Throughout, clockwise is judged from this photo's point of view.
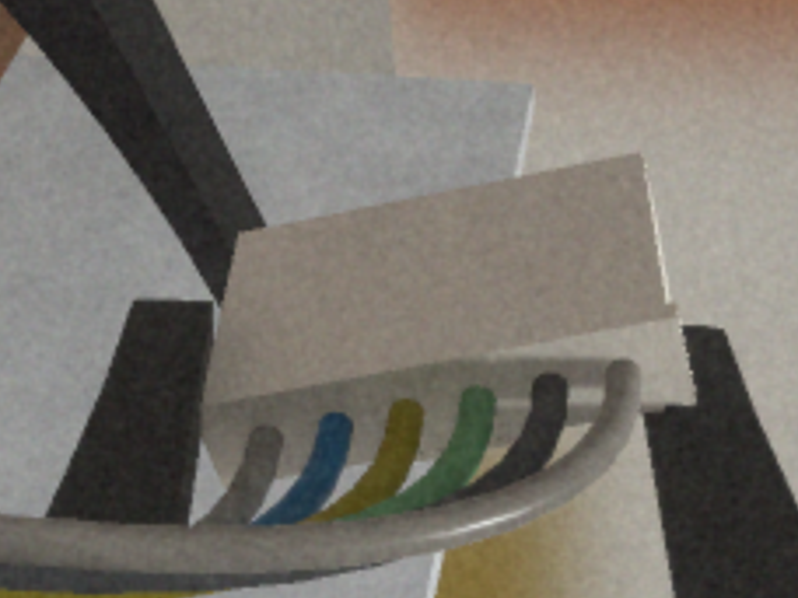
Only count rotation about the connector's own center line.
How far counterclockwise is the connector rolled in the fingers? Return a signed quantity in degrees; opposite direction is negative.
18

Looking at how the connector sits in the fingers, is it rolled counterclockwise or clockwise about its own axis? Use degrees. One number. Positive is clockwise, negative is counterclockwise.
-18
